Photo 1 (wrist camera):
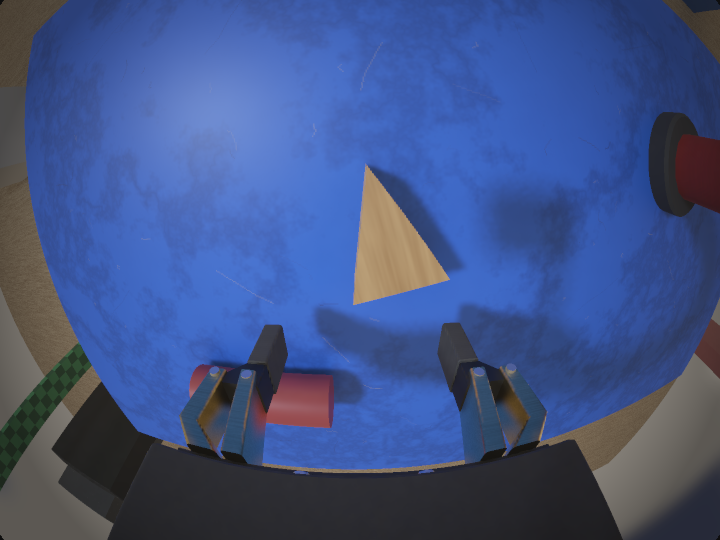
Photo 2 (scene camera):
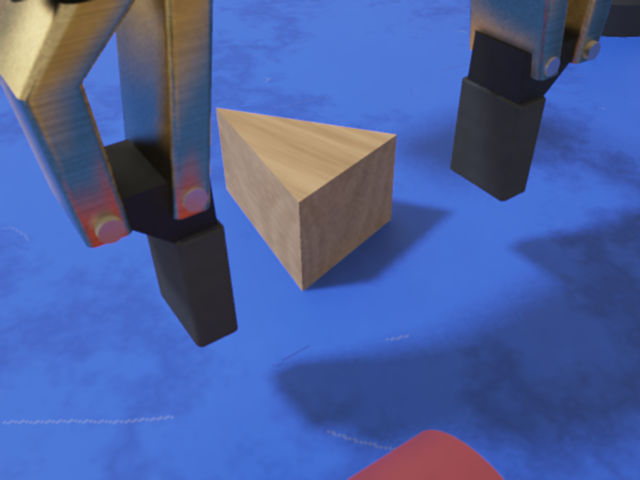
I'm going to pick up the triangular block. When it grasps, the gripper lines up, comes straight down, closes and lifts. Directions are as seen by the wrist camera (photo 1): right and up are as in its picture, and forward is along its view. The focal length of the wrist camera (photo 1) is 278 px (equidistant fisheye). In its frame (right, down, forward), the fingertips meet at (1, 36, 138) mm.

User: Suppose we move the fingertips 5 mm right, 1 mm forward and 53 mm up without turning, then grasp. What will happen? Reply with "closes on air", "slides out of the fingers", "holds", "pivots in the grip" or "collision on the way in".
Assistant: holds

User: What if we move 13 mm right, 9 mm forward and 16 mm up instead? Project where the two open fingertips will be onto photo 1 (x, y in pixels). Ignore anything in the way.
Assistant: (311, 308) and (457, 305)

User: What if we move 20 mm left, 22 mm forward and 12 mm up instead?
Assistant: (262, 311) and (396, 311)

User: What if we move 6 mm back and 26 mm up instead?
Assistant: (281, 293) and (444, 291)

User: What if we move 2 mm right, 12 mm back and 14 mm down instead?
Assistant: (285, 374) and (448, 372)
